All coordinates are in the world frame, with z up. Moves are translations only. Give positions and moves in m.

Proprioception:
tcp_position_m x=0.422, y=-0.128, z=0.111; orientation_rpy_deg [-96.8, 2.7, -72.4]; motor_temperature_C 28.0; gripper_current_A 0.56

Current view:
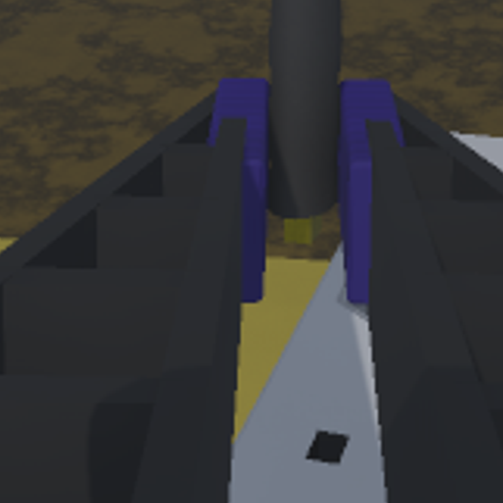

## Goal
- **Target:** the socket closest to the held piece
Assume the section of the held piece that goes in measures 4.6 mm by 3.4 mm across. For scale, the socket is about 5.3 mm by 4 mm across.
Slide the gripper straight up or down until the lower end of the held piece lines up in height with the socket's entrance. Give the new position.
x=0.422, y=-0.128, z=0.082
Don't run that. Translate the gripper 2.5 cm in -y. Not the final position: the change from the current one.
x=0.000, y=-0.025, z=0.000
